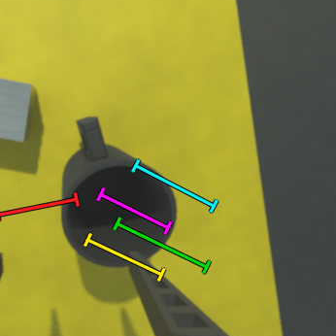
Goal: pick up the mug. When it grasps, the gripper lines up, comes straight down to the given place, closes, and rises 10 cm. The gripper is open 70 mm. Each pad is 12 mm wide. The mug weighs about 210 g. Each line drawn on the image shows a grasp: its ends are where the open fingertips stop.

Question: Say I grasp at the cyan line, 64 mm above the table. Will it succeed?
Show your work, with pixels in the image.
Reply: Open fingertips: (135, 165) and (213, 206)
Way in: a finger hits the mug at (146, 165).
Answer: No
